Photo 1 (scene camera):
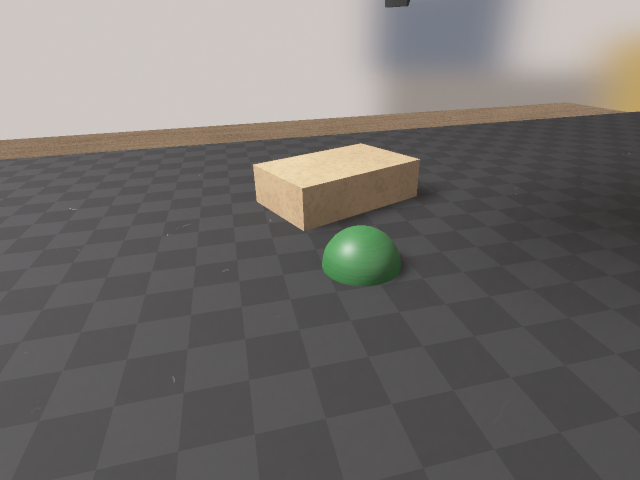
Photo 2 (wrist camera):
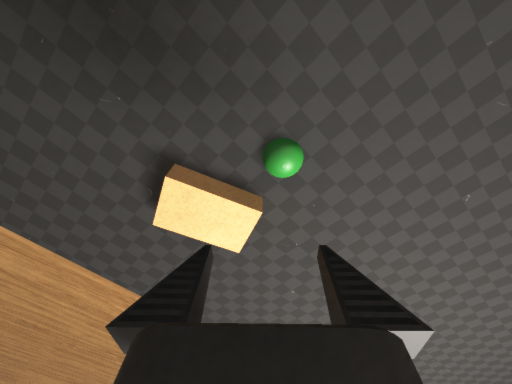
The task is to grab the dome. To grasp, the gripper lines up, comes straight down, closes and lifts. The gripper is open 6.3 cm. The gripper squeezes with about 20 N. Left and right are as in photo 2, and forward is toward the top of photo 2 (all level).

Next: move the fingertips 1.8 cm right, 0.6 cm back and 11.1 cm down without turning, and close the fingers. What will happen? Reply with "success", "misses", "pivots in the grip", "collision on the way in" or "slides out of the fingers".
slides out of the fingers

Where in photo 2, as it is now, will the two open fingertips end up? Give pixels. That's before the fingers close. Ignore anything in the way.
(250, 174) and (312, 173)

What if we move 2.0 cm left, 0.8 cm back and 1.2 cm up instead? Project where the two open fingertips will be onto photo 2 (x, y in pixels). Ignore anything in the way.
(176, 276) and (285, 277)

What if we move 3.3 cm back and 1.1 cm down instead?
(220, 271) and (308, 272)

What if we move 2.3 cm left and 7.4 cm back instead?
(192, 318) and (273, 319)
